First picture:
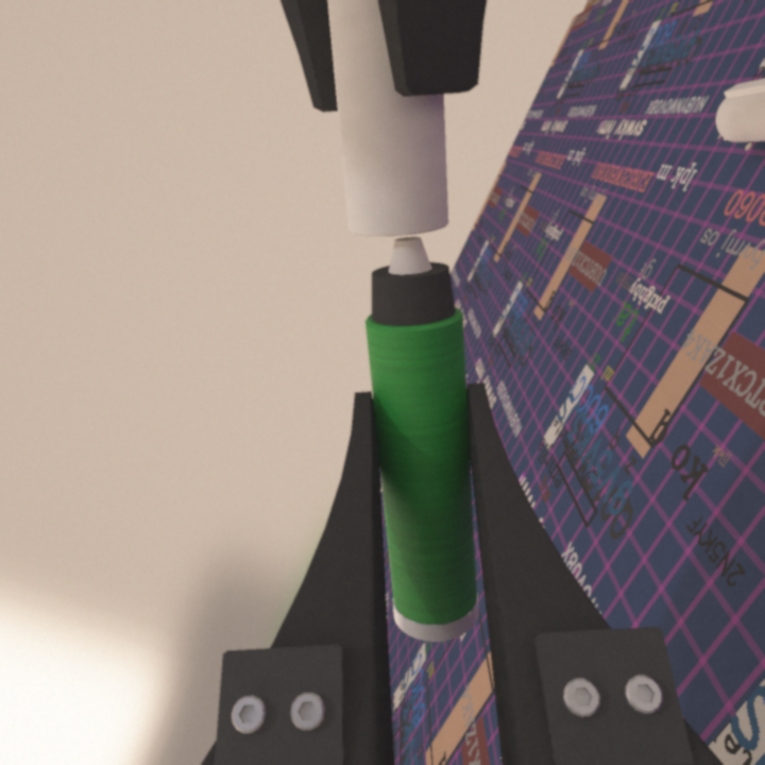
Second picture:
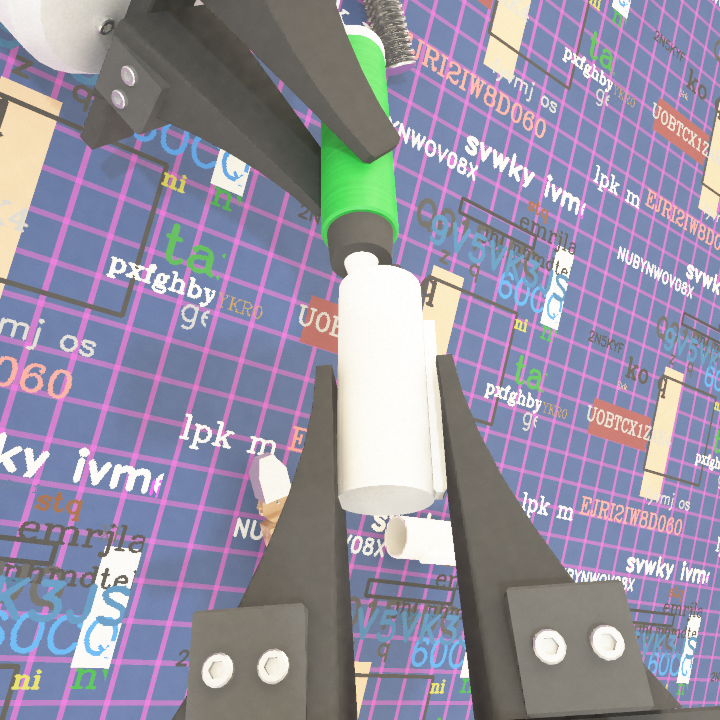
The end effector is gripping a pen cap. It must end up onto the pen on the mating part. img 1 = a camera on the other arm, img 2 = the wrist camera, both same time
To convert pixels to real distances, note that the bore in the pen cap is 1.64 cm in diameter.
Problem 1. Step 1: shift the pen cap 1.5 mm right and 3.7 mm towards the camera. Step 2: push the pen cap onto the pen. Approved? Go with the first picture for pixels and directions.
Yes. It's already straight, so go ahead.
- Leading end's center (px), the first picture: [398, 227]
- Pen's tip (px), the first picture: [407, 238]
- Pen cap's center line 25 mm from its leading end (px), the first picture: [389, 80]
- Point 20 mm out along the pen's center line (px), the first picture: [398, 121]
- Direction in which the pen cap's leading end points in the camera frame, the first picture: [0.07, 0.93, 0.37]
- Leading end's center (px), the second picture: [379, 289]
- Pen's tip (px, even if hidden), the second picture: [362, 282]
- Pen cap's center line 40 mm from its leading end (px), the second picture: [383, 454]
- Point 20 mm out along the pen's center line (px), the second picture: [365, 358]
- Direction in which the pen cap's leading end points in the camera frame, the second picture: [0.00, -0.86, 0.50]
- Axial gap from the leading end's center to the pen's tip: 1.6 mm
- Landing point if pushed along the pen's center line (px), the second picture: [379, 284]
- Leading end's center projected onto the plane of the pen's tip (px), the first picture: [399, 236]
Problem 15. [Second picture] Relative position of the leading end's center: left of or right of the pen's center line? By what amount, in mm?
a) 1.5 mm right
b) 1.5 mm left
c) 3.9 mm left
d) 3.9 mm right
d
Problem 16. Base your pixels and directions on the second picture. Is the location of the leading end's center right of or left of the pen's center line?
Right
